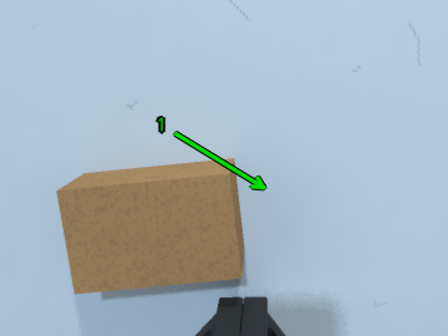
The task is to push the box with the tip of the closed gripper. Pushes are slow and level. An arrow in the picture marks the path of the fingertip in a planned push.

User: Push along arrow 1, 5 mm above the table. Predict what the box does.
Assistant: It slides, and turns clockwise by about 20° (seen from above).
